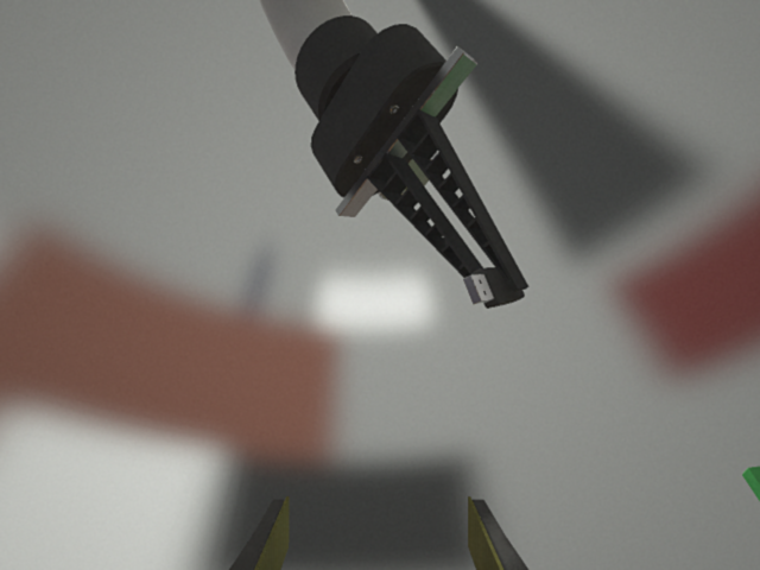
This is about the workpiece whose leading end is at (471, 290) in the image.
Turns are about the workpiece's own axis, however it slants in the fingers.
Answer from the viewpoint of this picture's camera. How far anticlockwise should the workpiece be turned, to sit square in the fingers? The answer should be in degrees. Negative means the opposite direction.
14
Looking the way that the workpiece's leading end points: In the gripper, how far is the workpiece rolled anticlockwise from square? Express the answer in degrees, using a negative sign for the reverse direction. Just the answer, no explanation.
14
